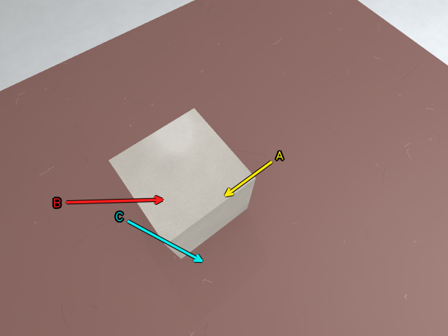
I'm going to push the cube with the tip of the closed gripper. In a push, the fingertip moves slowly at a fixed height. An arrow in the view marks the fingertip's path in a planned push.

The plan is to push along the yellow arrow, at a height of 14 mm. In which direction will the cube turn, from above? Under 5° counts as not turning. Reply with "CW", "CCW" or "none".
CW
